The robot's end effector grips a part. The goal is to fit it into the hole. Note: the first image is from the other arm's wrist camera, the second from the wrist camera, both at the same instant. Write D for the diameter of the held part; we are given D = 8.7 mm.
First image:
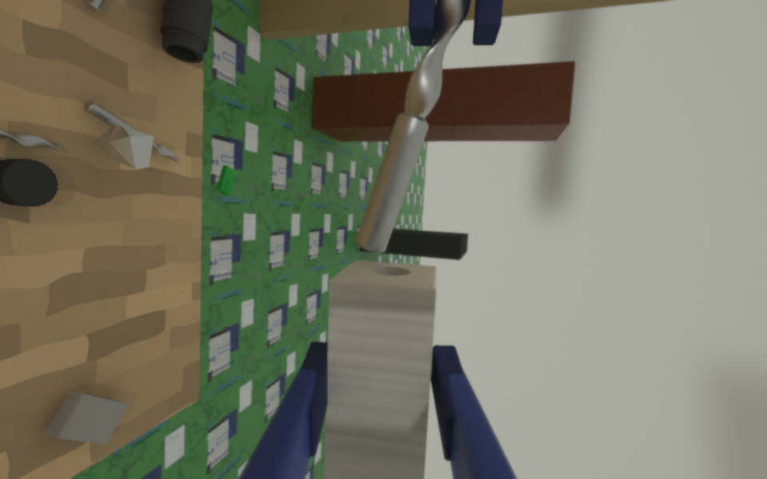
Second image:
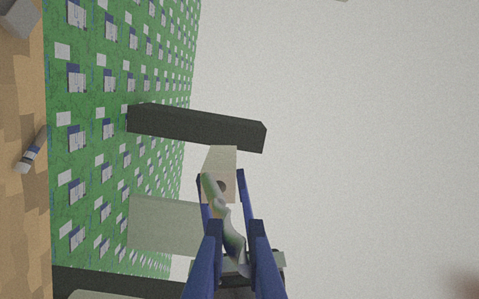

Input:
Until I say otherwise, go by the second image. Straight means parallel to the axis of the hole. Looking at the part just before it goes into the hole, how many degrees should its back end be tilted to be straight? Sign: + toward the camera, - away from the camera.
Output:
-7°
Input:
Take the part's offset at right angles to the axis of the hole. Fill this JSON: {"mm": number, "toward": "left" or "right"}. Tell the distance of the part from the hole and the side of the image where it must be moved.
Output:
{"mm": 9.1, "toward": "right"}
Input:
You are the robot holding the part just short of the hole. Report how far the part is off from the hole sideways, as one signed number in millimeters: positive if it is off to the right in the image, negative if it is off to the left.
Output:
-9.1 mm
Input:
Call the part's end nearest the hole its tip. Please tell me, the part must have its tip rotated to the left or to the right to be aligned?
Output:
To the right.
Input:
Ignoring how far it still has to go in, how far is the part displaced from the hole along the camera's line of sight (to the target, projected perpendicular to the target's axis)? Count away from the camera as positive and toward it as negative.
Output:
-6.5 mm
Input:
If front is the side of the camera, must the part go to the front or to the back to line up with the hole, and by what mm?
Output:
To the back, 6.5 mm.
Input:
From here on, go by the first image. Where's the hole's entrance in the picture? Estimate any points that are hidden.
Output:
(391,271)
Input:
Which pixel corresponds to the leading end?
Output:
(369,248)
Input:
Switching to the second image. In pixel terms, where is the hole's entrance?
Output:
(218,187)
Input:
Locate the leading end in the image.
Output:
(206,178)
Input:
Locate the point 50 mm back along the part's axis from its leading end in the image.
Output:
(224,218)
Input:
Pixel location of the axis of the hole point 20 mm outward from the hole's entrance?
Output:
(216,202)
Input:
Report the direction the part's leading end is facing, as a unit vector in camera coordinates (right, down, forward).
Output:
[-0.29, -0.24, 0.93]
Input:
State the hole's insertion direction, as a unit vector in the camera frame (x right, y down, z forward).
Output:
[-0.01, -0.30, 0.95]
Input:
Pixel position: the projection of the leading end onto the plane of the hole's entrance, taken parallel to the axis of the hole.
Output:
(207,175)
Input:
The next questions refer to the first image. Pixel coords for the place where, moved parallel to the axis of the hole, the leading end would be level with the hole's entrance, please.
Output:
(368,262)
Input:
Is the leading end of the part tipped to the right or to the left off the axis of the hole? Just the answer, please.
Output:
Left
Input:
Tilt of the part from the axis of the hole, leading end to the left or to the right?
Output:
Left
